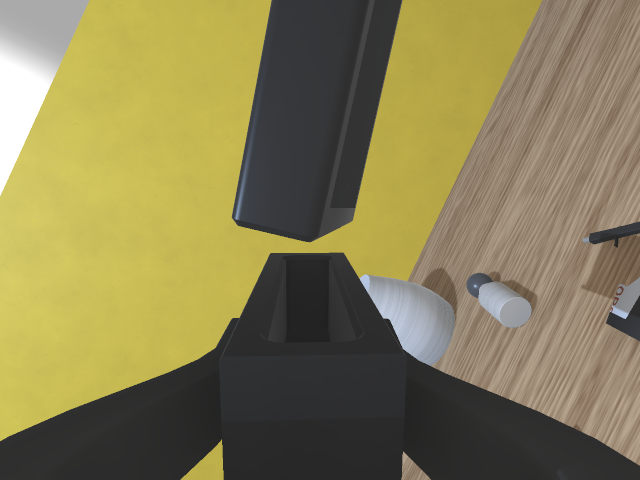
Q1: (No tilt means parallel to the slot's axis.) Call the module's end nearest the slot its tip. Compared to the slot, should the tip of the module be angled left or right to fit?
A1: Right.

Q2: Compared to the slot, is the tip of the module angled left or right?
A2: Left.

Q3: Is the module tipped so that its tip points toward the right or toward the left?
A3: Its tip points toward the left.

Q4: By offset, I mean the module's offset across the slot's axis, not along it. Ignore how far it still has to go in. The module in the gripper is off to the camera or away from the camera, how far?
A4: To the camera, 9.2 mm.

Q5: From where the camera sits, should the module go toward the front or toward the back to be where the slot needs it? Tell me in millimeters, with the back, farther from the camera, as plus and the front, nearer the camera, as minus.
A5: +9.2 mm

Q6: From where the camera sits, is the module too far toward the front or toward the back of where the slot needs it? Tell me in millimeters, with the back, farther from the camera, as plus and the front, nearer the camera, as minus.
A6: -9.2 mm

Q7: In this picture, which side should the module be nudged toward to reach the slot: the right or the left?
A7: It should be nudged toward the left.
